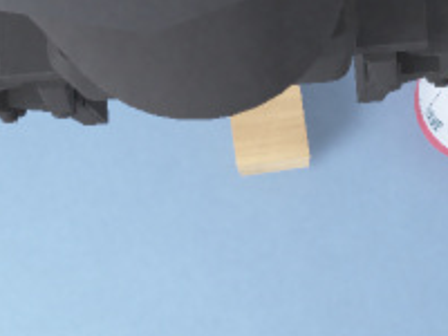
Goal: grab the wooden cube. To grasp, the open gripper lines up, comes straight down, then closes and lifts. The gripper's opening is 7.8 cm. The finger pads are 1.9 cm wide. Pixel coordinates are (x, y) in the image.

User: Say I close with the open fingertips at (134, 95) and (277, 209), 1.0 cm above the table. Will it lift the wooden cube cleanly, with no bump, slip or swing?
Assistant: No
